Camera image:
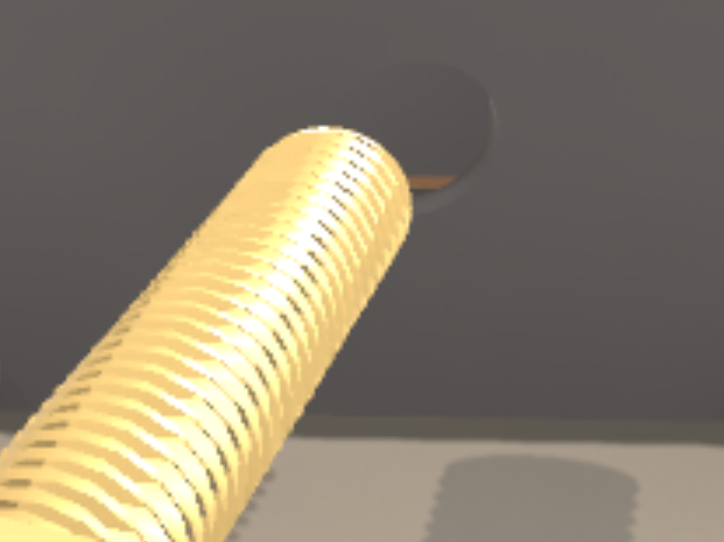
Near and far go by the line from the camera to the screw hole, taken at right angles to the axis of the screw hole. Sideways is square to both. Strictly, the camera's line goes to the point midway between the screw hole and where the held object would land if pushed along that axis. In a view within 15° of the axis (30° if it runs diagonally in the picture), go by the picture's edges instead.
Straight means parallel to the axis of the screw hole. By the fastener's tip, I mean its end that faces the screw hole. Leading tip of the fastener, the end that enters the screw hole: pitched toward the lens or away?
Away
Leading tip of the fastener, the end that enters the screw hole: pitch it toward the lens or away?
Toward the lens
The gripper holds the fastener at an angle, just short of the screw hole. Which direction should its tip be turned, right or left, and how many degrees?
Left, 17.0 degrees
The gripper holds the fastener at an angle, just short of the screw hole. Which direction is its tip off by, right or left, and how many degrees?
Right, 17.0 degrees
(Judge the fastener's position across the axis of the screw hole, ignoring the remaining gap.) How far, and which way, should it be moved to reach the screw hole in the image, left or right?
8.6 mm right
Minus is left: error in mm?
-8.6 mm
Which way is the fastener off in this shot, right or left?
It's off to the left.
